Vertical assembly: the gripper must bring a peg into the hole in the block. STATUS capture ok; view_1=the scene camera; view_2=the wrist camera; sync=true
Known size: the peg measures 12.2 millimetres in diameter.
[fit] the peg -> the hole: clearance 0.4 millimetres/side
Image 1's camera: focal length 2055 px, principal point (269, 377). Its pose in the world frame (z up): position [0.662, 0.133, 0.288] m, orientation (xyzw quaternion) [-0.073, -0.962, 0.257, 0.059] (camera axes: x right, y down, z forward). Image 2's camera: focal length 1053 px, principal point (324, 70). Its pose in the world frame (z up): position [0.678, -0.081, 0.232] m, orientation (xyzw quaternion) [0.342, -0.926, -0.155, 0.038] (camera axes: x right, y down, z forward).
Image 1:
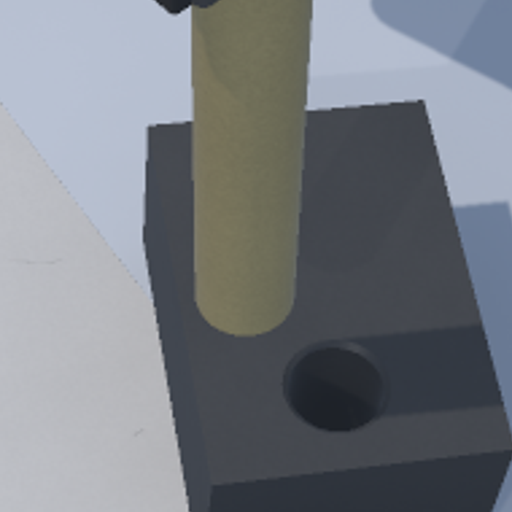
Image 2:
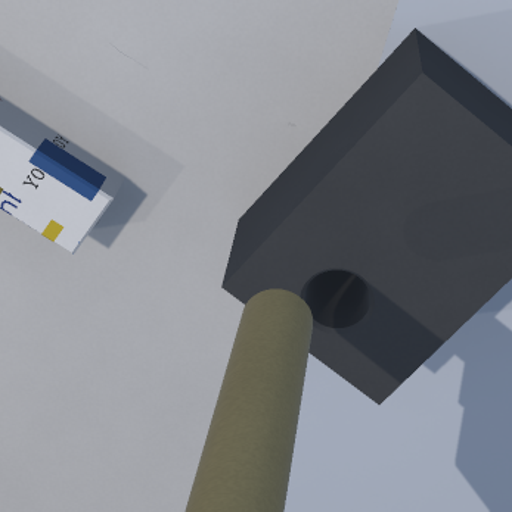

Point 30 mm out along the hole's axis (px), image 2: (332, 395)
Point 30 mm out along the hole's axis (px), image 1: (362, 262)
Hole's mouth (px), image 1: (336, 386)
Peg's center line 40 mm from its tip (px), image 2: (245, 467)
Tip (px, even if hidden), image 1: (244, 297)
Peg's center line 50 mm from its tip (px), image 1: (251, 32)
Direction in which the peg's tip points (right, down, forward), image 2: [0.07, -0.27, 0.96]
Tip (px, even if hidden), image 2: (277, 318)
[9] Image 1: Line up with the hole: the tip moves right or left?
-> Right
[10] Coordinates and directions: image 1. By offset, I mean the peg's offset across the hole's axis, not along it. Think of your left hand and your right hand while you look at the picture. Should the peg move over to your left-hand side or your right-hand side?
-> It should move over to the right-hand side.
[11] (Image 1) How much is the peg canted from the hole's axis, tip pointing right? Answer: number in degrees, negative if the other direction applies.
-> 3
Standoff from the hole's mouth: 22.6 mm
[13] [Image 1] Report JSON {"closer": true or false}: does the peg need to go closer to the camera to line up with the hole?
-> {"closer": false}
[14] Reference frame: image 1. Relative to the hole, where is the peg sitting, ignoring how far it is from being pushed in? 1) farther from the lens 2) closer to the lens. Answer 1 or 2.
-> 2
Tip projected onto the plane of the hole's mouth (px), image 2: (287, 255)
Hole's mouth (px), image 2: (337, 301)
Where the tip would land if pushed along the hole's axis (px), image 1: (233, 389)
